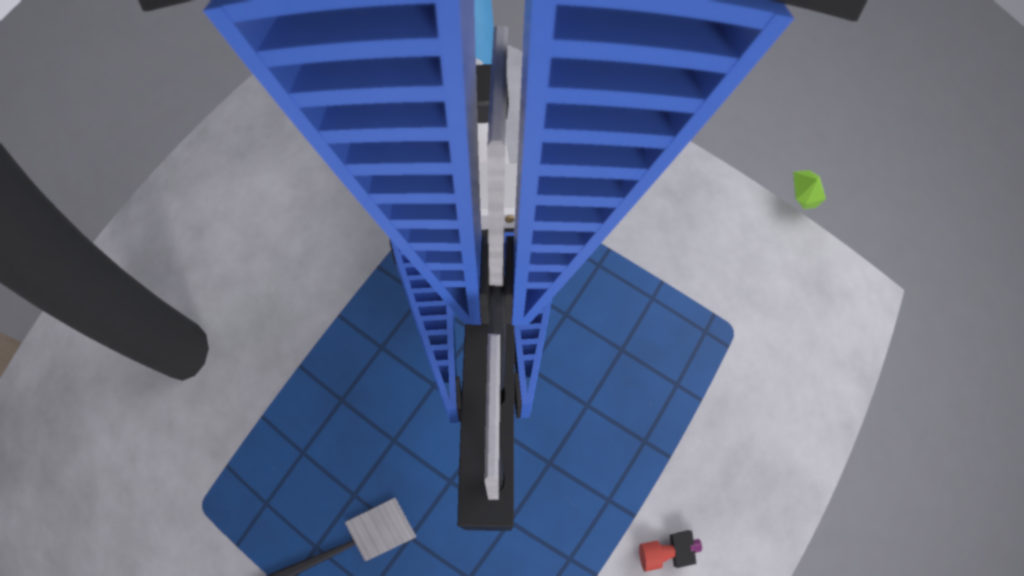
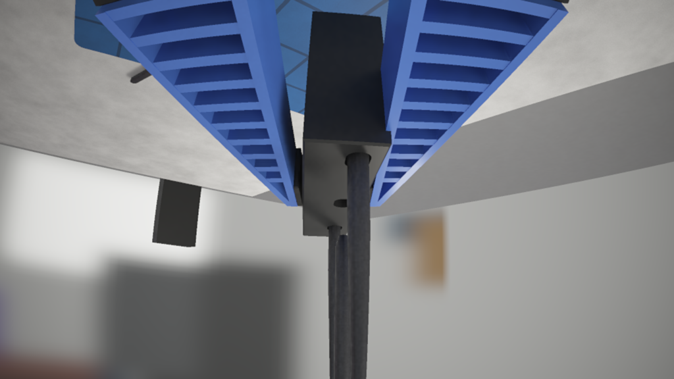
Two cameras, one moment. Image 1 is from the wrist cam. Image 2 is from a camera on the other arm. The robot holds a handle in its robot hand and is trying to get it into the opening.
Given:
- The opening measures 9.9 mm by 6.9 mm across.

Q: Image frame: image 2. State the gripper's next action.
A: It's lined up and straight, so slide it straight in.
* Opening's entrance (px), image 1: (497, 394)
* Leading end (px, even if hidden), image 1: (497, 384)
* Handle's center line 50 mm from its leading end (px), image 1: (497, 335)
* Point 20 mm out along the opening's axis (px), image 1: (496, 379)
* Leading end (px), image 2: (343, 236)
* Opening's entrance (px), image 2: (343, 203)
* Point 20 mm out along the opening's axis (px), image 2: (342, 256)
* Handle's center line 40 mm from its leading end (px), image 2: (342, 349)
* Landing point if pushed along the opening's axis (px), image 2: (343, 203)
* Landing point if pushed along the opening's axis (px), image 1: (497, 393)
